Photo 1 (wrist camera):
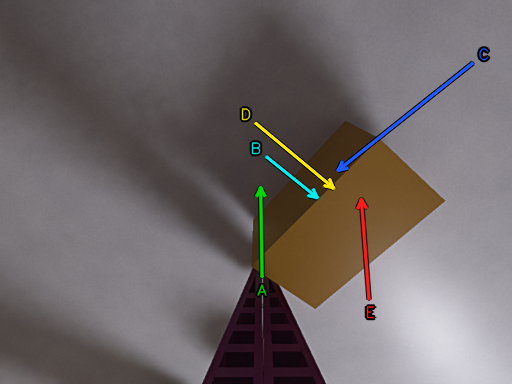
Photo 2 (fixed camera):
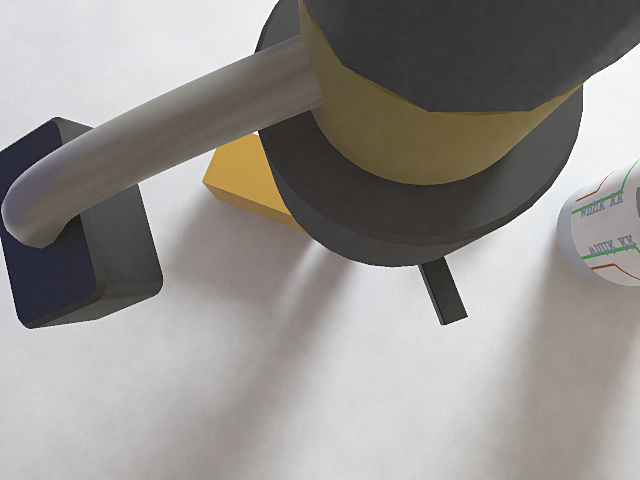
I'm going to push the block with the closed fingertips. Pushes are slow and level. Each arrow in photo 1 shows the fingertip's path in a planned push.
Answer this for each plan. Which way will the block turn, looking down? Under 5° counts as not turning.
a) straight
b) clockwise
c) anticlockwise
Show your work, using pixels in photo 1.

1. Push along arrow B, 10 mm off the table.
Center of mass: (330, 212)
Path: (266, 157) to (317, 197)
The line of the push goes through the center of mass.
That leaves almost no lever to turn it.
Answer: a
